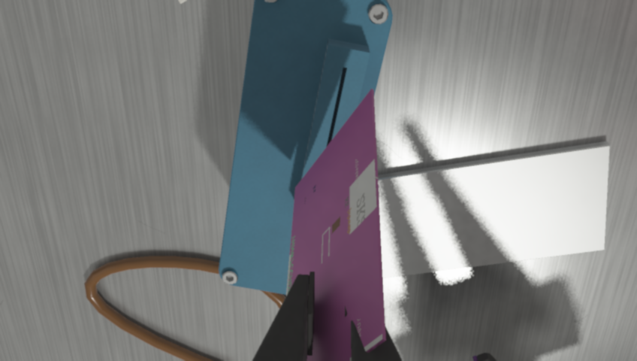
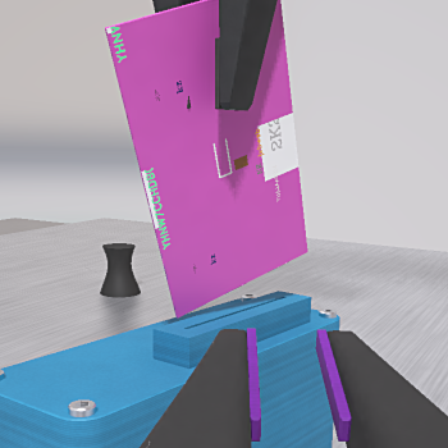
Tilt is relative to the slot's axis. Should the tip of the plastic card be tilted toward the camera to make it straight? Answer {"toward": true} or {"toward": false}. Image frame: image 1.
{"toward": false}

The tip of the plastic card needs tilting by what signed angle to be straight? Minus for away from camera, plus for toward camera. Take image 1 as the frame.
-21°

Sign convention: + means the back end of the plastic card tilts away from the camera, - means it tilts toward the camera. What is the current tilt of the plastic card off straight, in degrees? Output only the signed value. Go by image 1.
+21

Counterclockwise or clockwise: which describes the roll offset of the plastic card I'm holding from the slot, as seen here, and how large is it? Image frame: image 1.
Clockwise, 18°.

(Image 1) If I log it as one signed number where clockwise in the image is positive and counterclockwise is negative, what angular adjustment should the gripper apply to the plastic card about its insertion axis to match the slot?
-18°

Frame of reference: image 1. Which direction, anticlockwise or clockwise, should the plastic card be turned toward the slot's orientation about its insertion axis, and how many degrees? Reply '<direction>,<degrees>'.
anticlockwise,18

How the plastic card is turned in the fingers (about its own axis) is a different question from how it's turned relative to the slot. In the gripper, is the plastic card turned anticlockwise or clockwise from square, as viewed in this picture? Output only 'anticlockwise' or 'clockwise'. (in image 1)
clockwise

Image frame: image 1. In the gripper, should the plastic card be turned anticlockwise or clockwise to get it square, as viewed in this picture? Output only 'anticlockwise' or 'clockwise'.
anticlockwise

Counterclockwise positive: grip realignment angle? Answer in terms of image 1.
+28°

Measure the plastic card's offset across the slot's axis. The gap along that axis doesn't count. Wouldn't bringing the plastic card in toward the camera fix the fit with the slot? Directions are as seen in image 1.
No
